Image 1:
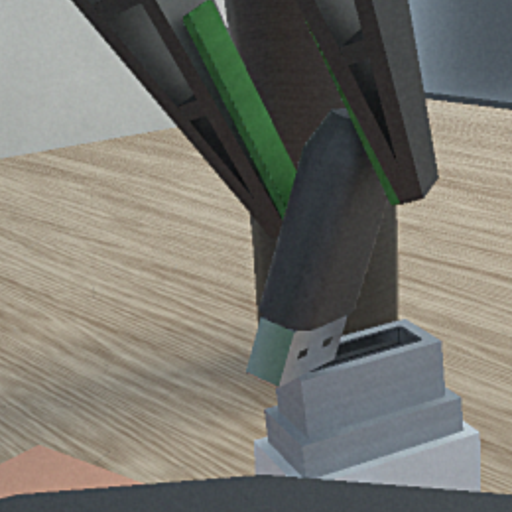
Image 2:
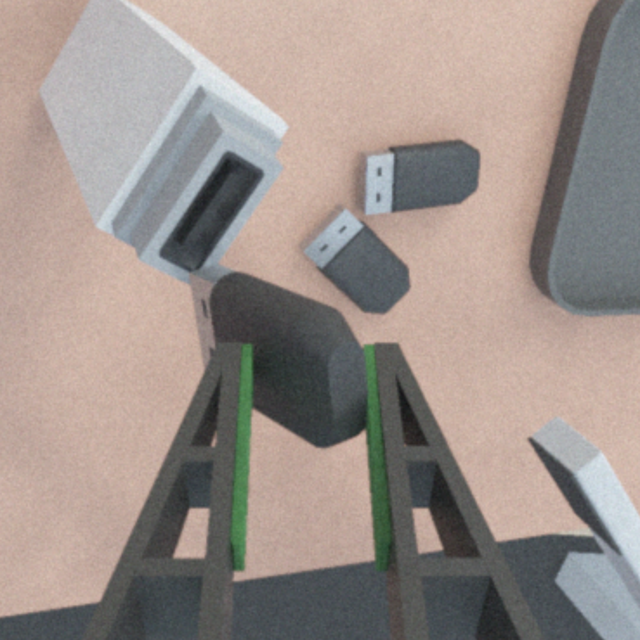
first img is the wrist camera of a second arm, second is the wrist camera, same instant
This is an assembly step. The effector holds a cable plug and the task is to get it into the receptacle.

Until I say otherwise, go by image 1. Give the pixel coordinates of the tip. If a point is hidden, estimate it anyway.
(291, 366)

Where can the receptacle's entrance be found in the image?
(356, 348)

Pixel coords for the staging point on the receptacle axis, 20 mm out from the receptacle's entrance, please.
(345, 240)

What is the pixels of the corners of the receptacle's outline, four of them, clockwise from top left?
(294, 357), (398, 328), (417, 339), (310, 370)

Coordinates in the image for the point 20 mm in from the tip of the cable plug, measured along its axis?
(324, 251)

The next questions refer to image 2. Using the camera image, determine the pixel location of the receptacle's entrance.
(210, 214)

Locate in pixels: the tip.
(211, 321)

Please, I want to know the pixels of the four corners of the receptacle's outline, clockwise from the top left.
(228, 155), (259, 174), (194, 269), (162, 253)

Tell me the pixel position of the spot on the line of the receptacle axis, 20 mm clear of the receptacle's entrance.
(236, 265)

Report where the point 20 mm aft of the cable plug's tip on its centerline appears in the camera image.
(269, 350)

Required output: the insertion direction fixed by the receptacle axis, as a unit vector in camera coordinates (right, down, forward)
[-0.28, -0.51, 0.81]

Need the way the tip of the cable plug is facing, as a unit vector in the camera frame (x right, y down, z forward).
[-0.54, -0.25, 0.80]

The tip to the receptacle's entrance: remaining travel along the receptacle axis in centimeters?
0.47 cm

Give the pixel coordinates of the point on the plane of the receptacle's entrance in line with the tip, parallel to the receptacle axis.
(206, 308)

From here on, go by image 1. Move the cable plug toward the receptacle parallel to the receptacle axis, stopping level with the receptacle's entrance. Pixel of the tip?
(294, 392)

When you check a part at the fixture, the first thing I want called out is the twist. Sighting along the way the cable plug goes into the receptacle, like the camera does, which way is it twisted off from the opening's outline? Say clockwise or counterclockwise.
counterclockwise

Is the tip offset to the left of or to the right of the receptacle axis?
Left

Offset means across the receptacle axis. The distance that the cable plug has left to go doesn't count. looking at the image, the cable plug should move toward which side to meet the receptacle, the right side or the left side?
the right side

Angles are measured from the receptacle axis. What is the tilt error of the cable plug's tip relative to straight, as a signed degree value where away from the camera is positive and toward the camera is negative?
-2°

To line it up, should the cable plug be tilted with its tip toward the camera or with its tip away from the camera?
Tilt it 2° with its tip away from the camera.

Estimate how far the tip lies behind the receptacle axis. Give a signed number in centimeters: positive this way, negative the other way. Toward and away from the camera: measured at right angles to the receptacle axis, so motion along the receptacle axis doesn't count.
-1.51

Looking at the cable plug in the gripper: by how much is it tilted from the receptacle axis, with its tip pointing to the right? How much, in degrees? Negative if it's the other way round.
-21

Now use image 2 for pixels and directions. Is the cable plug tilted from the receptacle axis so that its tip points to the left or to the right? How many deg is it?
20° left

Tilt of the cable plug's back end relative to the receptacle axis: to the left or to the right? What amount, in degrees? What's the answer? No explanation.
20° right

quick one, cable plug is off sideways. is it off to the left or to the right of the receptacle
to the left
